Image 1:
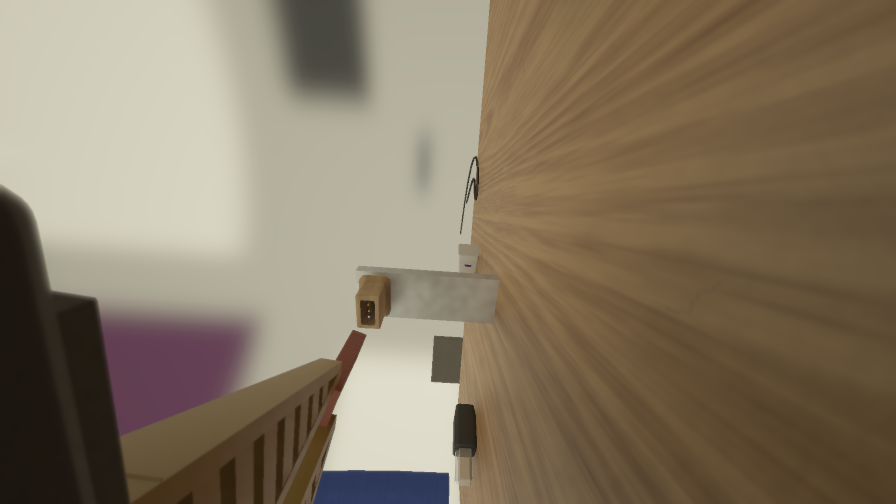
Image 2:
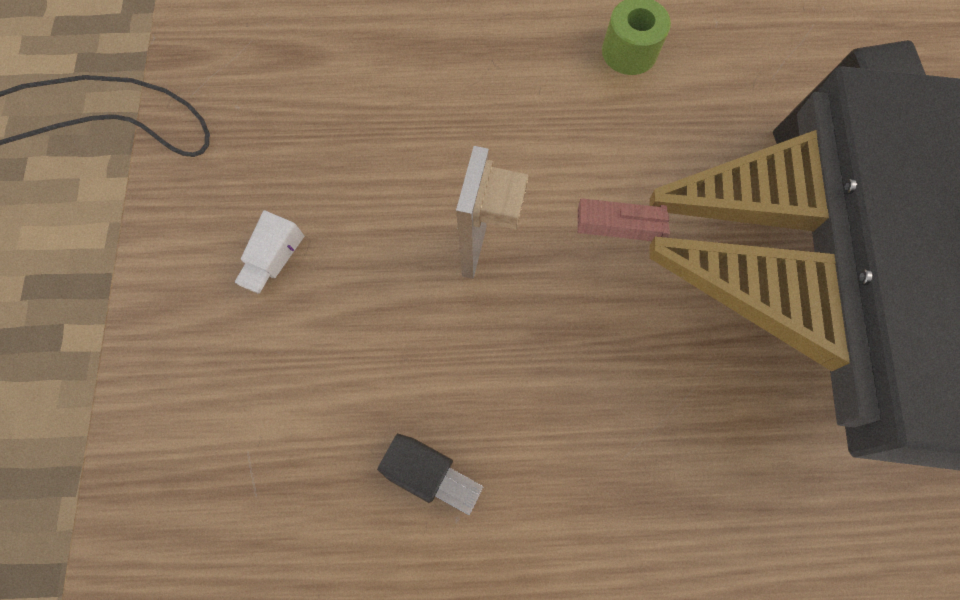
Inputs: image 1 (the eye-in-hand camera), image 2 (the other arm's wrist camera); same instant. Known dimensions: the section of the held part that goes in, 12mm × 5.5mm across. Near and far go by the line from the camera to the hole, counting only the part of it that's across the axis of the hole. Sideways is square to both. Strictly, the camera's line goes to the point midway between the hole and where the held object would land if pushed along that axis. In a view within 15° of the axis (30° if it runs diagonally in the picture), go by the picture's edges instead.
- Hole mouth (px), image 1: (367, 313)
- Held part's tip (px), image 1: (354, 344)
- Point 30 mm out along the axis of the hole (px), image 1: (345, 364)
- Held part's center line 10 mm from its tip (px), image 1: (346, 361)
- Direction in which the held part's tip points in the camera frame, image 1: [0.00, -0.29, 0.96]
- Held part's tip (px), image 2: (578, 215)
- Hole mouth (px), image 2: (522, 202)
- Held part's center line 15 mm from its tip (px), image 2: (622, 220)
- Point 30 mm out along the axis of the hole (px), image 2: (607, 220)
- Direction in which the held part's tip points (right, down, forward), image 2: [-0.99, -0.12, 0.03]
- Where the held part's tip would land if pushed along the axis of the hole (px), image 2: (522, 203)
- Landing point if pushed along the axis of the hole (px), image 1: (368, 313)
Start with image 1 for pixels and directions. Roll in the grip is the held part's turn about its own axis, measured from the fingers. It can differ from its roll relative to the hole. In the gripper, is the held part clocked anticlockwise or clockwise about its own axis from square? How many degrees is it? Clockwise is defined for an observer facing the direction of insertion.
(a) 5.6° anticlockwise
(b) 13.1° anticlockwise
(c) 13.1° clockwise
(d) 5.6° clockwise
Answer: c
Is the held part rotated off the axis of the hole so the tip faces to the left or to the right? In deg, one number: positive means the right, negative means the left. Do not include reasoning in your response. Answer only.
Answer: +2.3
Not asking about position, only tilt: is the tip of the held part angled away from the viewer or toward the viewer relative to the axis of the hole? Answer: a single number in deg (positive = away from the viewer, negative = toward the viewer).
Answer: +6.0
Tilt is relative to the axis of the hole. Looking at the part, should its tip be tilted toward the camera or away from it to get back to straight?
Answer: toward
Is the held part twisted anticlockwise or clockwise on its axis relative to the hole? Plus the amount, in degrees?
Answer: Clockwise, 19.8°
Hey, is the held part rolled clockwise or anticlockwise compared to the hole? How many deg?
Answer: Clockwise, 19.8°
